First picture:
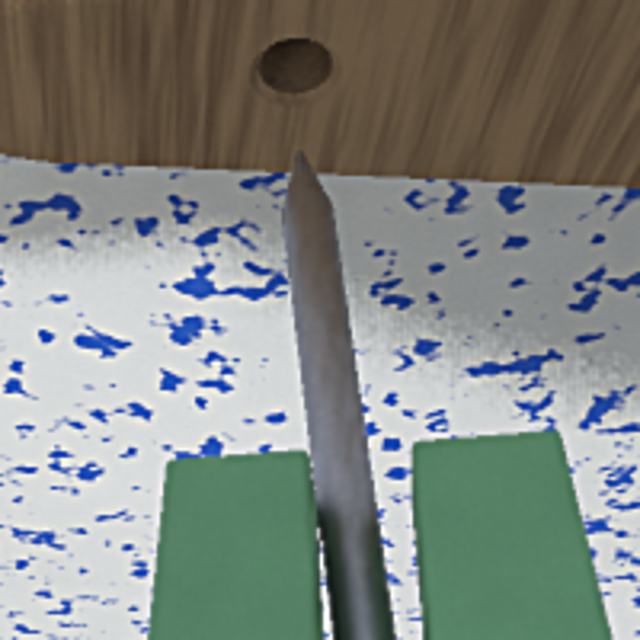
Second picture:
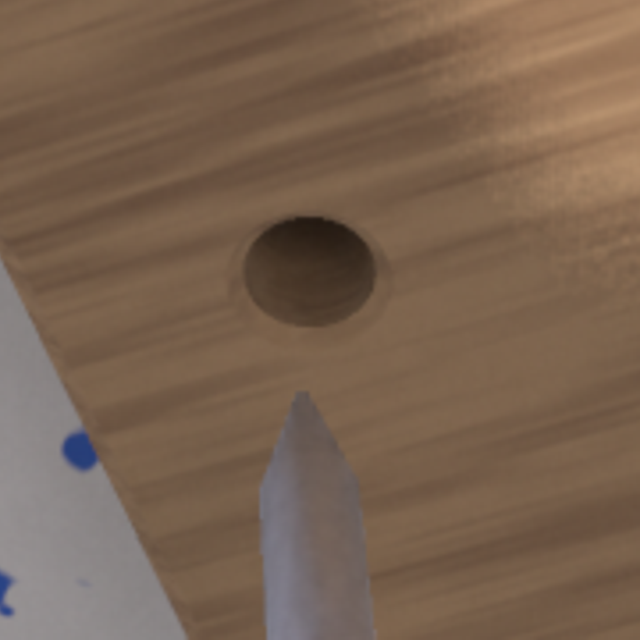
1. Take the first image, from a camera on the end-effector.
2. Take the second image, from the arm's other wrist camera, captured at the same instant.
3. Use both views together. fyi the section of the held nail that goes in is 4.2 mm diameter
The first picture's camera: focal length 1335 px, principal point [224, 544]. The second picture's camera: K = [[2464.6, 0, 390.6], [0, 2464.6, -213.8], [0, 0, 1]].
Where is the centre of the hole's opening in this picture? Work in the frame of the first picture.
[296, 73]
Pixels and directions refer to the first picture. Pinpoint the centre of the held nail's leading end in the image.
[299, 153]
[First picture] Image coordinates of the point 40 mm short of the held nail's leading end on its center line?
[357, 588]
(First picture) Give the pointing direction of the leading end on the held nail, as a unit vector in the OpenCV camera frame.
[-0.07, -0.88, 0.47]
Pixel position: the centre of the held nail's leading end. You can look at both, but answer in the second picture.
[302, 396]
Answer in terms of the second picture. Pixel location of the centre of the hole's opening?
[309, 282]
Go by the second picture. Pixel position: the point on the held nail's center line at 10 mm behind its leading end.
[314, 554]
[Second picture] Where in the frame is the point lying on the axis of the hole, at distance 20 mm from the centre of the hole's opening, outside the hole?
[297, 573]
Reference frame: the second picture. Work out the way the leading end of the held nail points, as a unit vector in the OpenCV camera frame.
[-0.08, -0.42, 0.90]
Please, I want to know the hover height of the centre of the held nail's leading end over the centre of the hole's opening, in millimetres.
8.6 mm
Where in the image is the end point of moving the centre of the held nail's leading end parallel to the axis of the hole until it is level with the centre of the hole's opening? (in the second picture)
[306, 282]
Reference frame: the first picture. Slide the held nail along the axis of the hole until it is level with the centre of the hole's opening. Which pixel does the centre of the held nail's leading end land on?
[295, 74]
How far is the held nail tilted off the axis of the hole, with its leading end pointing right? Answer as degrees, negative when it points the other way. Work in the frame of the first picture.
-3
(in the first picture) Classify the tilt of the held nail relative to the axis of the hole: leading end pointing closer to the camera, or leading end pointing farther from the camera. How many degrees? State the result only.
Farther, 3°
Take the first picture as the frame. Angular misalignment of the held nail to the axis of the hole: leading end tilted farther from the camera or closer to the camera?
Farther
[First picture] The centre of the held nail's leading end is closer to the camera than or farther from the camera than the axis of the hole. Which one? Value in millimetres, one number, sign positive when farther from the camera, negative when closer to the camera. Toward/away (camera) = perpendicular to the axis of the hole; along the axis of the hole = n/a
0.1
